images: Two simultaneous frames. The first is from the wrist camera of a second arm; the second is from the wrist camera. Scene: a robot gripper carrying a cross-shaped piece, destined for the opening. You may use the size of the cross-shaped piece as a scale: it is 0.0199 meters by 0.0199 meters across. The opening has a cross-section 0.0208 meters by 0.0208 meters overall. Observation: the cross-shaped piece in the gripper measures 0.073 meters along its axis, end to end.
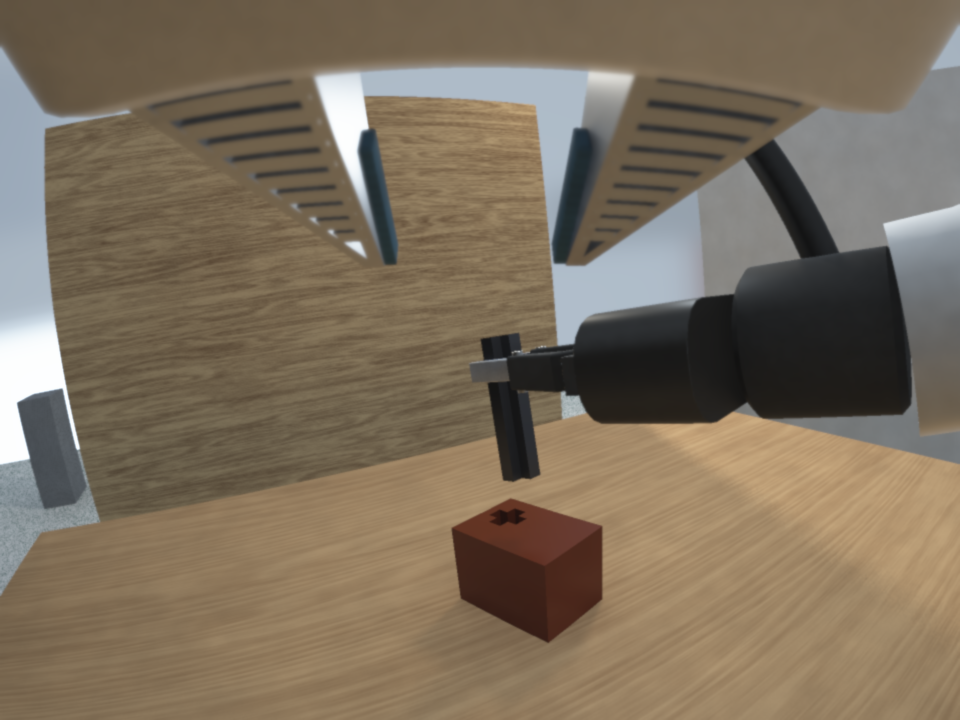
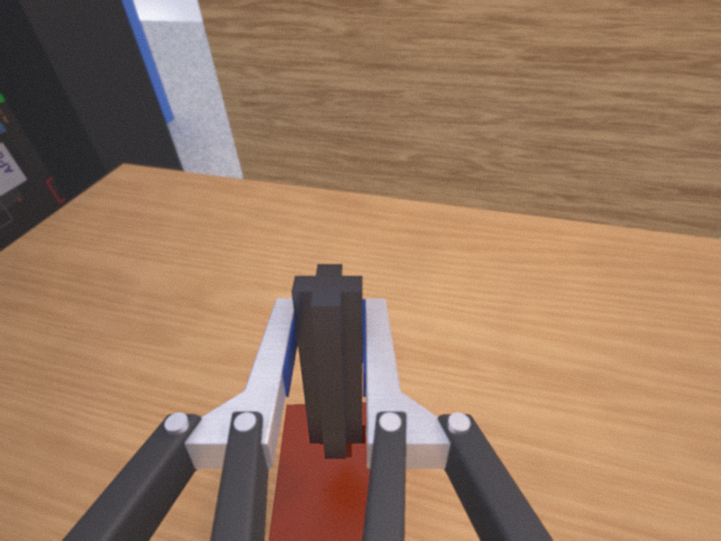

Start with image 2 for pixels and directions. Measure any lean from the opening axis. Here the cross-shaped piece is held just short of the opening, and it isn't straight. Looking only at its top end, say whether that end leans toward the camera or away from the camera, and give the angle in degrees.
Away from the camera, 7.3°

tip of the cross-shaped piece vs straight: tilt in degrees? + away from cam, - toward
-7.3°

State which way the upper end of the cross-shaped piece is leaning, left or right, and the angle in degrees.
Right, 3.4 degrees

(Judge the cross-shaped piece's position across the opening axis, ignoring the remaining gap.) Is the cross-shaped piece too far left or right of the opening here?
left

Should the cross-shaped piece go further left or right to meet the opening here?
right

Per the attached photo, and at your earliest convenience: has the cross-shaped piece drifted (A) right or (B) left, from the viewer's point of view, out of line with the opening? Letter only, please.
B

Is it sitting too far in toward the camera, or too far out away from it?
Too far in toward the camera
